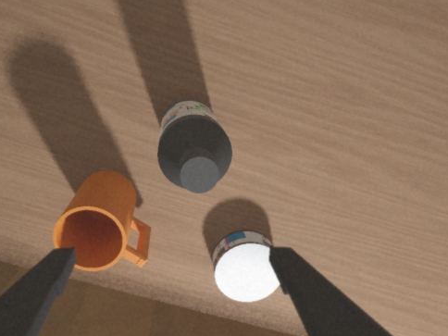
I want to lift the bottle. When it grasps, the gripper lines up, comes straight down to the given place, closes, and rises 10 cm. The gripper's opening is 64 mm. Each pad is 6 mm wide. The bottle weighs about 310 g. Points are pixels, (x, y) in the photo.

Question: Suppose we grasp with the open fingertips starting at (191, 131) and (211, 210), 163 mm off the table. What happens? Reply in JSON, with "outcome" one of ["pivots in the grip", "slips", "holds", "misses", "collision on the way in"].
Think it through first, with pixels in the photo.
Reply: Way in: clear.
The fingers overlap it by 7 mm from their tips.
Width at the pads: 27 mm
Once gripped, the pads press on it head-on.
Weight: about 310 g
Center of mass: (191, 140), 2 mm horizontally from the middle of where it's gripped
The pads can hold that.
Answer: {"outcome": "holds"}
